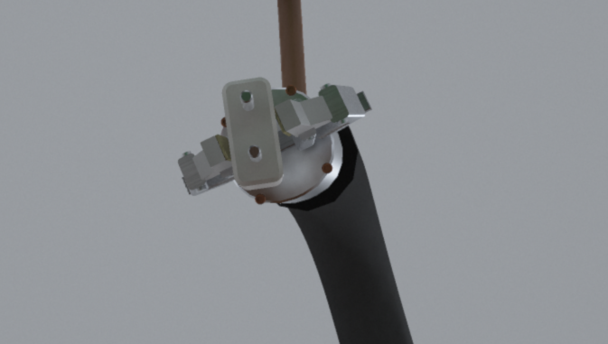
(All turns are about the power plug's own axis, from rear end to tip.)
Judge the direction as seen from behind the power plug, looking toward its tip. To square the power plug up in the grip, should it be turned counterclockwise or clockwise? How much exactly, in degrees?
16° clockwise
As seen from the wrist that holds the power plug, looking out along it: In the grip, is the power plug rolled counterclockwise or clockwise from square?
Counterclockwise
